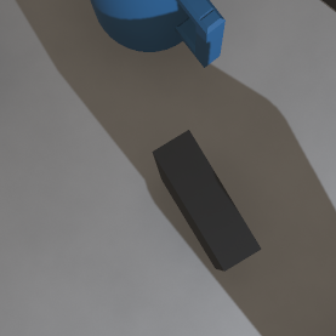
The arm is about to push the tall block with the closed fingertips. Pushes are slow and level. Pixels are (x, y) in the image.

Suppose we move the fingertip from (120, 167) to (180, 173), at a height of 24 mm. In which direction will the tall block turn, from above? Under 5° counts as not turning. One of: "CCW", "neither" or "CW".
CW
